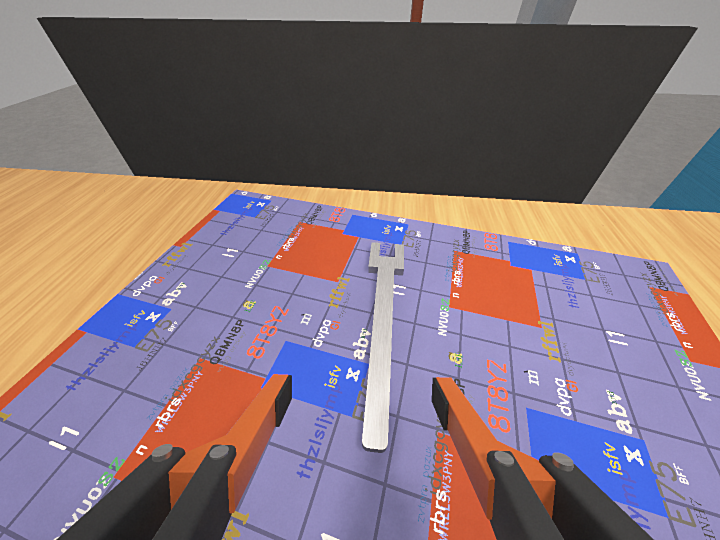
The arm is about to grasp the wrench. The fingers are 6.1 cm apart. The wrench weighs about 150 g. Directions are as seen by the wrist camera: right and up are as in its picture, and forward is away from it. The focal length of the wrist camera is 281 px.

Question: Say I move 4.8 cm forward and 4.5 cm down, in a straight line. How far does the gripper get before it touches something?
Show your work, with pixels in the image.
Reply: Path of the gripper's tip: (361, 387) to (361, 429)
Height above the table: 5.2 cm to -1.3 cm
After 4.9 cm, a finger hits the table at (293, 429).
Answer: About 4.9 cm

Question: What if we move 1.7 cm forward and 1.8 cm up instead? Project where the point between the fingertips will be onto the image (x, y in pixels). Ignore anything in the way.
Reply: (361, 337)

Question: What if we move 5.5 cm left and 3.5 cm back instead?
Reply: (188, 434)
